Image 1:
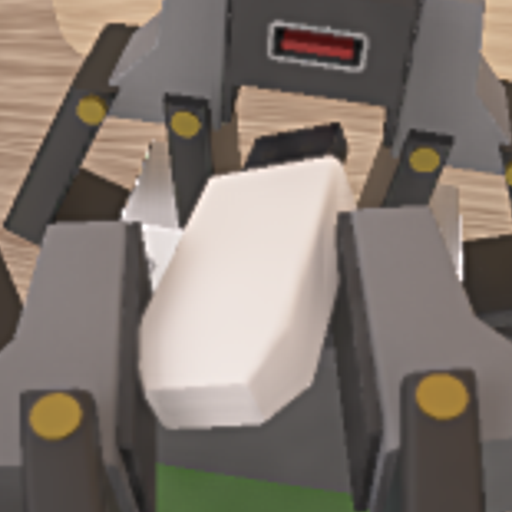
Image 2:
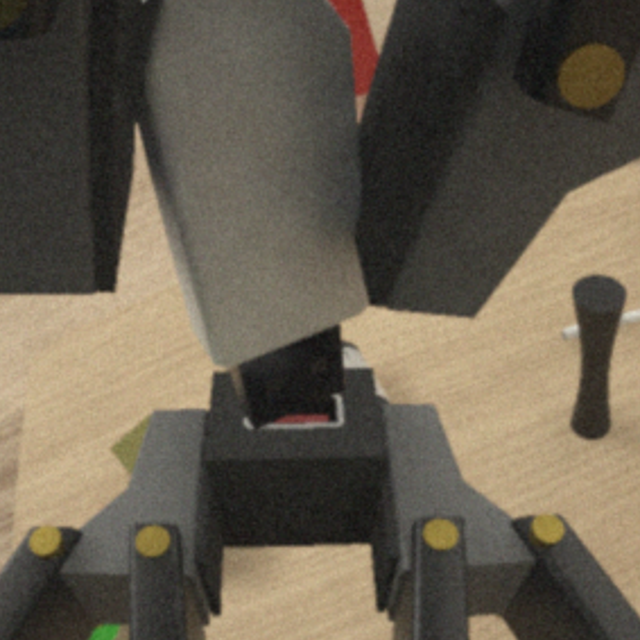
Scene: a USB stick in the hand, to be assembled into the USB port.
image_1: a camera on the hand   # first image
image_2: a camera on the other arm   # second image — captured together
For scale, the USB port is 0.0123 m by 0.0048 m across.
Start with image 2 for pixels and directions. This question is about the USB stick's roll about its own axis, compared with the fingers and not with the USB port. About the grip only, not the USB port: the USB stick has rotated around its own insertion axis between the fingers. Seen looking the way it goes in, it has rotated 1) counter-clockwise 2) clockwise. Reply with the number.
1

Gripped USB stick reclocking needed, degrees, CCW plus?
-18.9°

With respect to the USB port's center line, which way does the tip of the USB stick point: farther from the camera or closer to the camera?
closer

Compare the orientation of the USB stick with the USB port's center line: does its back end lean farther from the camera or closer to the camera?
farther

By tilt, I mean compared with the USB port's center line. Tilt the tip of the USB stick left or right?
Left

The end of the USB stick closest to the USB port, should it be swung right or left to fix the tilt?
It should be swung left.

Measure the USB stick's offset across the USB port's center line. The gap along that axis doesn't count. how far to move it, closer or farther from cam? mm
farther, 8.2 mm

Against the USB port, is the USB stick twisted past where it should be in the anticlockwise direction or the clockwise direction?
anticlockwise

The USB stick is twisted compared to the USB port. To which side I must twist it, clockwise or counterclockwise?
Clockwise
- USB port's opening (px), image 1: (317, 46)
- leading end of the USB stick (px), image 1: (302, 142)
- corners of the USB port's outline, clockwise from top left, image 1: (274, 25), (364, 38), (359, 68), (271, 55)
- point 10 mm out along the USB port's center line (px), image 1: (310, 85)
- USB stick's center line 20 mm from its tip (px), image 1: (268, 234)
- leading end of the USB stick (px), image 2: (293, 399)
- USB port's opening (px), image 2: (293, 410)
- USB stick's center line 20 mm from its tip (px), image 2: (269, 254)
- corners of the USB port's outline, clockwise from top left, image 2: (250, 399), (336, 397), (339, 423), (249, 425)
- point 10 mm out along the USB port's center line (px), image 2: (292, 359)
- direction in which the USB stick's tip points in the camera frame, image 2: [0.10, 0.66, 0.75]
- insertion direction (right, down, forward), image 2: [0.00, 0.62, 0.78]
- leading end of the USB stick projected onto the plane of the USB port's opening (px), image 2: (294, 458)
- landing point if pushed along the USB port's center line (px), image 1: (310, 96)
